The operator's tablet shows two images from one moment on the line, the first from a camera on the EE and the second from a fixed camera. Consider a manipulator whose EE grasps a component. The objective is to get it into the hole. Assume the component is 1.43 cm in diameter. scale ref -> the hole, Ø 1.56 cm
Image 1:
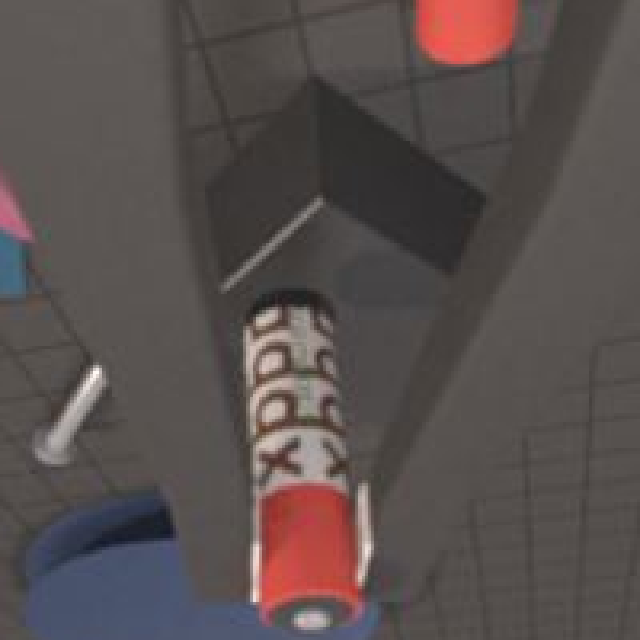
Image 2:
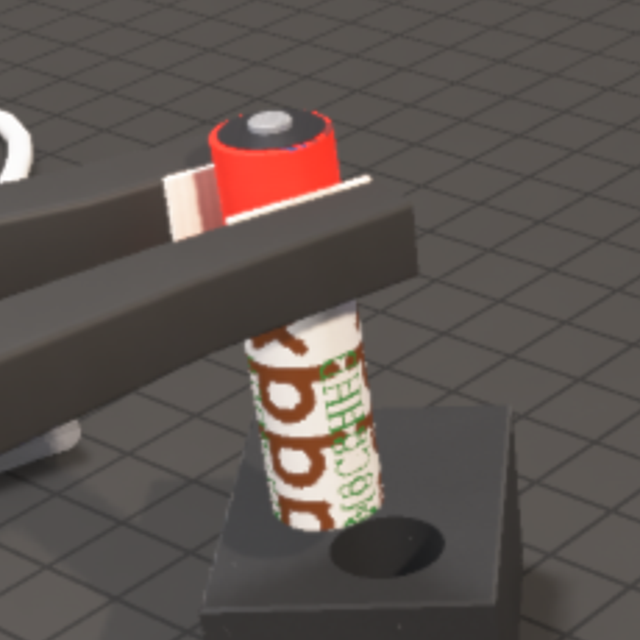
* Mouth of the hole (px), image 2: (387, 546)
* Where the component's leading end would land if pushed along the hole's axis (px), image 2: (338, 572)
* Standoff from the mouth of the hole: 10.5 mm
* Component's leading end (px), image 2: (328, 504)

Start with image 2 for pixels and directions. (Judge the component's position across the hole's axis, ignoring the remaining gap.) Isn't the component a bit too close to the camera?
Yes
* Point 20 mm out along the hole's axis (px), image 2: (371, 415)

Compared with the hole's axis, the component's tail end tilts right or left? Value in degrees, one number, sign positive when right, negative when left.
-1
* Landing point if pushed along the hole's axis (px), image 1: (287, 284)

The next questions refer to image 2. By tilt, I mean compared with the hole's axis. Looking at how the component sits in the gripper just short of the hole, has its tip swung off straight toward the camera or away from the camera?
Its tip has swung 2° toward the camera.
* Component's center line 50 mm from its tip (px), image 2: (270, 129)
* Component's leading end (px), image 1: (288, 334)
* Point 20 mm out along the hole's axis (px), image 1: (295, 412)
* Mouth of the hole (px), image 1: (291, 317)
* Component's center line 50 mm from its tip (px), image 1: (311, 614)
